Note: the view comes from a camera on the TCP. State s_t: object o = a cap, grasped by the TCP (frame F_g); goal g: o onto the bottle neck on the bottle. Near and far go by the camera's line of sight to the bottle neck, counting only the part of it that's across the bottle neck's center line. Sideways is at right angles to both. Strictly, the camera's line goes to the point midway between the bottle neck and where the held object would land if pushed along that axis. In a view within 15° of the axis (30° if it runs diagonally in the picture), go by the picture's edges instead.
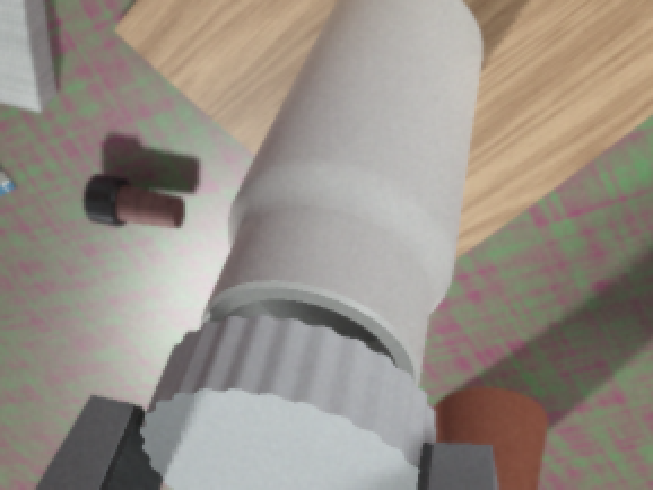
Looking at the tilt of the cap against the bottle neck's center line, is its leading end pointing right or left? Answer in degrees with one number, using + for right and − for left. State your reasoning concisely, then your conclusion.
Leading end at [299, 409]
10 mm back along its center line: [286, 462]
If it were straight, that would be at [285, 462]
The difference has a component of 0.8 px right
At about 7.17 px/mm, that's 0.8 / 7.17 = 0.1 mm
Its tail end leans asin(0.1 / 10) = 1° that way, so its leading end points left
So: -1
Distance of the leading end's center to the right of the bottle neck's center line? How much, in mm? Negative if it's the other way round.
+0.7
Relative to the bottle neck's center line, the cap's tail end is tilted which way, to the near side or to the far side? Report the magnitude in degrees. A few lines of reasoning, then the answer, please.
Leading end at [299, 409]
10 mm back along its center line: [286, 462]
If it were straight, that would be at [285, 462]
The difference has a component of 1.1 px to the near side
At about 3.29 px/mm, that's 1.1 / 3.29 = 0.3 mm
Its tail end leans asin(0.3 / 10) = 2° that way, so its leading end points to the far side
So: Near side, 2 degrees
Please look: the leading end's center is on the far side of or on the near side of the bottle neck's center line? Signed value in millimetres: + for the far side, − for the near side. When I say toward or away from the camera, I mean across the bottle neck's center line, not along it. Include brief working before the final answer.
Leading end at [299, 409], bottle neck at [306, 363]
Gap along the axis ≈ 7.1 mm
Pushed straight on, it lands at [308, 374]
Its miss has a component of 10.3 px to the far side
Scale that way ≈ 3.69 px/mm
Offset = 10.3 / 3.69 = 2.8 mm
So: +2.8
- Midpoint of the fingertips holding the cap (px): [286, 452]
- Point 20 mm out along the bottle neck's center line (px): [278, 469]
